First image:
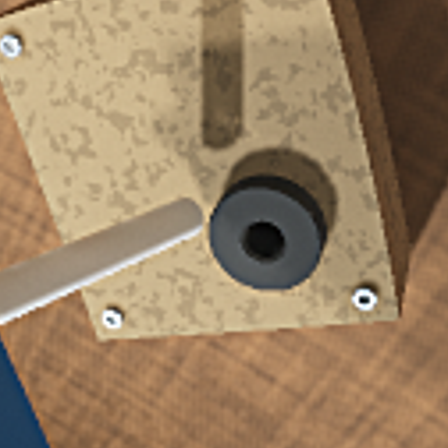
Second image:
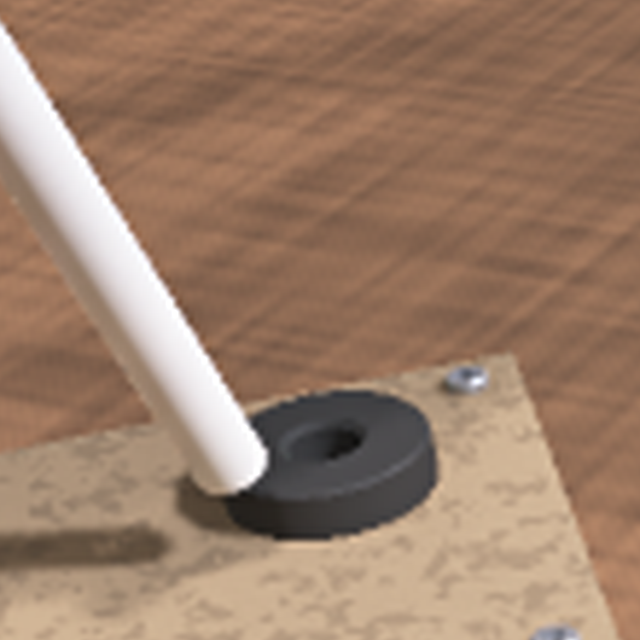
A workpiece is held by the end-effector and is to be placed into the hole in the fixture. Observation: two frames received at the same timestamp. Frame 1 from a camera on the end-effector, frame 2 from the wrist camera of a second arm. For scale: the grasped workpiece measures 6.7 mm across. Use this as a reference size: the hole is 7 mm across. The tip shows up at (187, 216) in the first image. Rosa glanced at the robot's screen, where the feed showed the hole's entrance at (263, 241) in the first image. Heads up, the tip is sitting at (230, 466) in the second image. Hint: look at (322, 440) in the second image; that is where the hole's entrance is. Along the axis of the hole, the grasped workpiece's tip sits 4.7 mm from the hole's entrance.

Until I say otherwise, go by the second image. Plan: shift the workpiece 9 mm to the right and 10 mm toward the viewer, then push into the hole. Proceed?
Not yet. That move goes the wrong way. Swing the workpiece's back end 13 degrees to the right and 15 degrees away from the viewer, pivoting on its tip. Shift the workpiece 9 mm to the right and 10 mm away from the viewer. Then guide it straight in.
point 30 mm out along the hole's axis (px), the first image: (215, 336)
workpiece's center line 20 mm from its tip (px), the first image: (112, 248)
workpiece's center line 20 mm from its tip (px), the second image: (133, 313)
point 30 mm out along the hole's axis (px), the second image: (249, 148)
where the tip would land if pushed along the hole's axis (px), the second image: (242, 510)
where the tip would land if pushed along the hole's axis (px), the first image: (195, 204)
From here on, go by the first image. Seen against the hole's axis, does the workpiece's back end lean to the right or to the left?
left
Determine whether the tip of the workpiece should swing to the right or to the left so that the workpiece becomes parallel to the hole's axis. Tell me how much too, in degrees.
left, 19 degrees
